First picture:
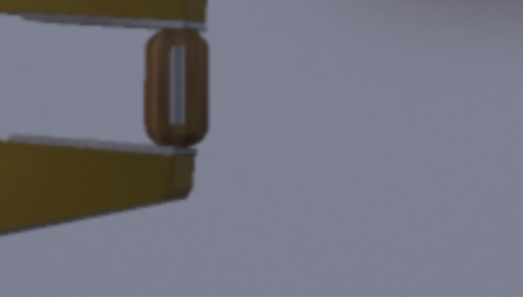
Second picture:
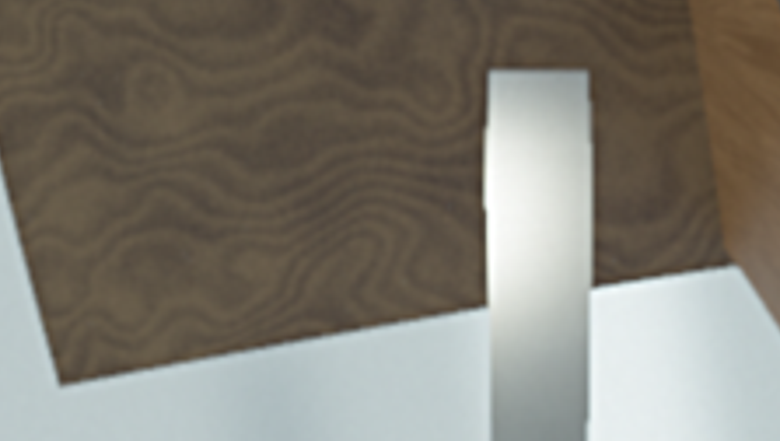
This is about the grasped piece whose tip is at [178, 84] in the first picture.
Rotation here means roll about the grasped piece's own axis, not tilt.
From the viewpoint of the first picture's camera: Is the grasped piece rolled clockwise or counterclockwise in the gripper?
Counterclockwise

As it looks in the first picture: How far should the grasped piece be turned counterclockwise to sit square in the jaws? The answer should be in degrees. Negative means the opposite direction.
-5
